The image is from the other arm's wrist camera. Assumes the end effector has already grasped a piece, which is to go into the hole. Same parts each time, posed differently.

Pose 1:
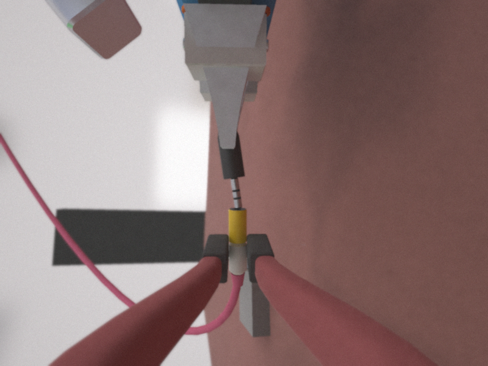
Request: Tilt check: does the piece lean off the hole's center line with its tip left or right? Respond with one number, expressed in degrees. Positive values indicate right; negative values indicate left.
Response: 8

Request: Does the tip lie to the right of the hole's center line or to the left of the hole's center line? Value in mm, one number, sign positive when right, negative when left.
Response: 0
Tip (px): (238, 208)
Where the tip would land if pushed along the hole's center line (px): (238, 209)
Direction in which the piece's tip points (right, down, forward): [0.14, 0.99, 0.06]
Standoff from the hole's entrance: 1 mm

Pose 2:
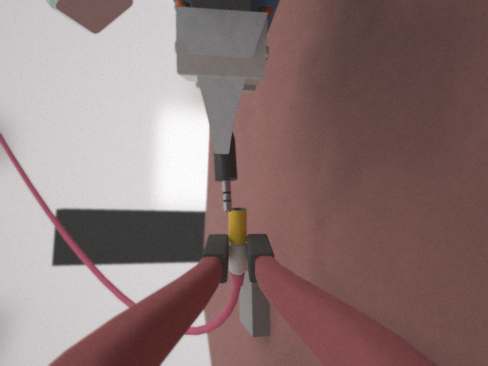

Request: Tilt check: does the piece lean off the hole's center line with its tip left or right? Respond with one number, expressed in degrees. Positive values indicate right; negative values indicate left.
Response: 3

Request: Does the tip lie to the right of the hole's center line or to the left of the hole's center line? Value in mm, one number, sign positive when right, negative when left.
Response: -4
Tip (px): (228, 211)
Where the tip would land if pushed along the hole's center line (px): (228, 212)
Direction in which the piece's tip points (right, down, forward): [0.07, 0.99, -0.15]
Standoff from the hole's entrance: 0 mm

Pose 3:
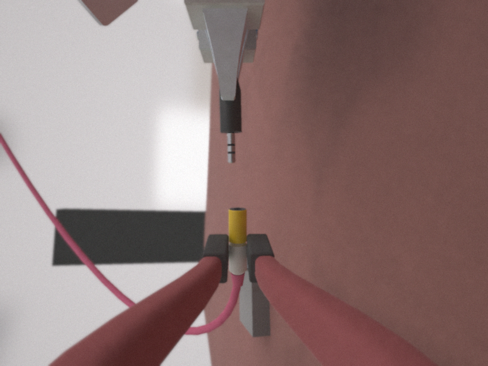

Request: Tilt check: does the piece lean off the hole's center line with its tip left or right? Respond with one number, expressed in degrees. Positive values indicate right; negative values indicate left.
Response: 1

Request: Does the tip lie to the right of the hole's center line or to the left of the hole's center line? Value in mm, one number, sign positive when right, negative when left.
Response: -3
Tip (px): (231, 162)
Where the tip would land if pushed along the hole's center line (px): (232, 208)
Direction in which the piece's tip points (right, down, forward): [0.02, 1.00, 0.09]
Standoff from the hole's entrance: 21 mm

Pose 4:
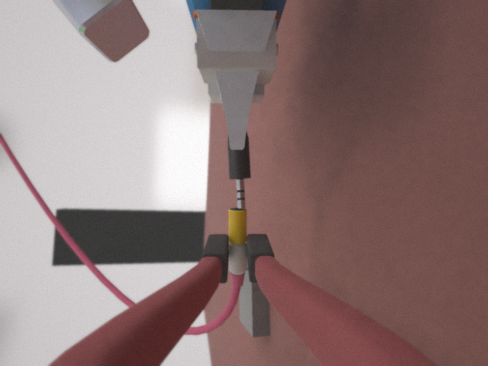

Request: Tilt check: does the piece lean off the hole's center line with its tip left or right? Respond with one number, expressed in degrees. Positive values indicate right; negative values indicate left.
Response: 3

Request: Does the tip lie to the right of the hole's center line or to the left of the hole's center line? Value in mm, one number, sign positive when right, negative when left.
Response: 2
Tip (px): (241, 209)
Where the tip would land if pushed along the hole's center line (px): (241, 209)
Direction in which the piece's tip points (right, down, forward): [0.05, 1.00, -0.04]
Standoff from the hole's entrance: 0 mm
